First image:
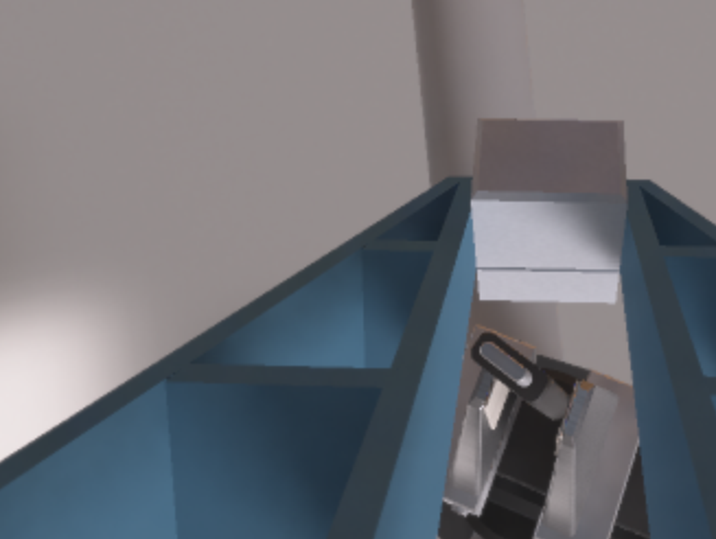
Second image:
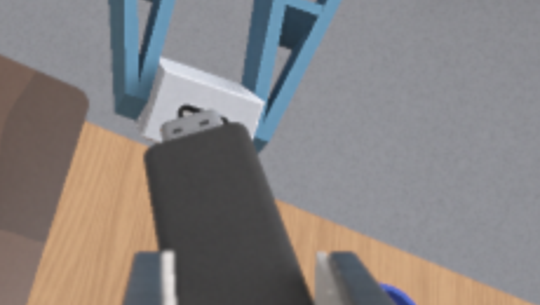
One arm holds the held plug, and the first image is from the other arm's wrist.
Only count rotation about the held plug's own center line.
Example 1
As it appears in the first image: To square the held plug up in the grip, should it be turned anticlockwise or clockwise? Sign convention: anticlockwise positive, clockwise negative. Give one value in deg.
15
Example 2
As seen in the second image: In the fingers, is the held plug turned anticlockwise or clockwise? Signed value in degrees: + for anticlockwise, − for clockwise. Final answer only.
15
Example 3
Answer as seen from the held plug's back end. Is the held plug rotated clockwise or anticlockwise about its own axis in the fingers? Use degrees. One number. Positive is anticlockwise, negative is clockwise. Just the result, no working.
15
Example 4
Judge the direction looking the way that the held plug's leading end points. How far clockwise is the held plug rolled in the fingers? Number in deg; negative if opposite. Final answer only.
-15
